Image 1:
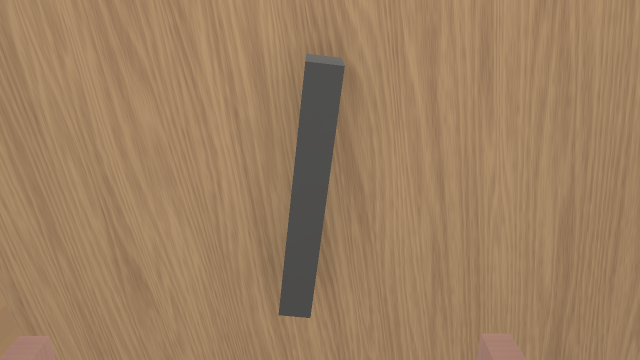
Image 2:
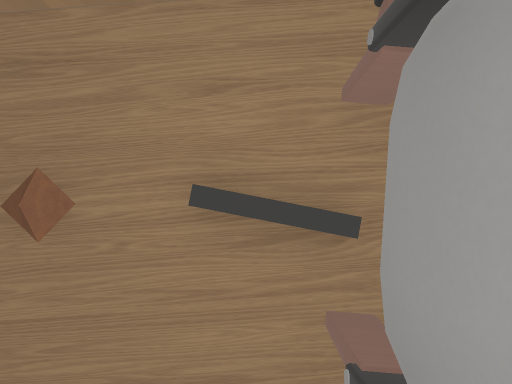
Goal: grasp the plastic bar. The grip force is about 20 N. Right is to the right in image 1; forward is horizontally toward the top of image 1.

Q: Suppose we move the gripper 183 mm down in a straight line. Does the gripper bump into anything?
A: Yes
